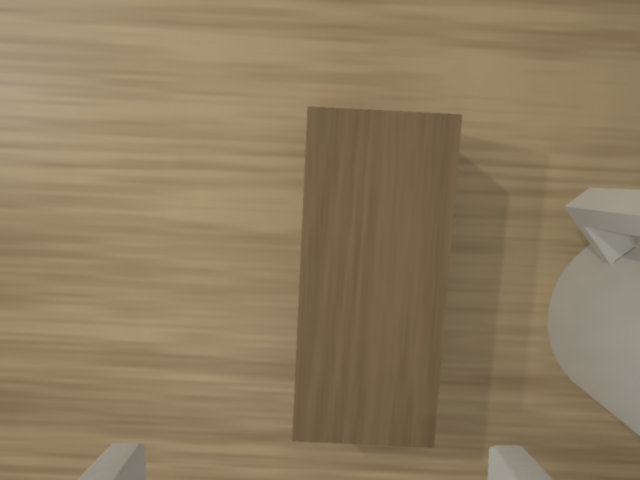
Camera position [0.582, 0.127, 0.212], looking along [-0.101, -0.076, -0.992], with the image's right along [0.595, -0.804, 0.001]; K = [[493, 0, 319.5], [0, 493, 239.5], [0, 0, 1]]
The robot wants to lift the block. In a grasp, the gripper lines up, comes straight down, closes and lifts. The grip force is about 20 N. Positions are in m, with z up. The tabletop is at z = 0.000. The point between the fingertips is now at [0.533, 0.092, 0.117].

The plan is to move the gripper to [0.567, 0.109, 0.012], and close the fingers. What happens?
A finger hits the block on the way in.

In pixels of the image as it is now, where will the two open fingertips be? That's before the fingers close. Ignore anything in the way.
[247, 232] and [420, 233]

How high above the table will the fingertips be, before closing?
0.012 m
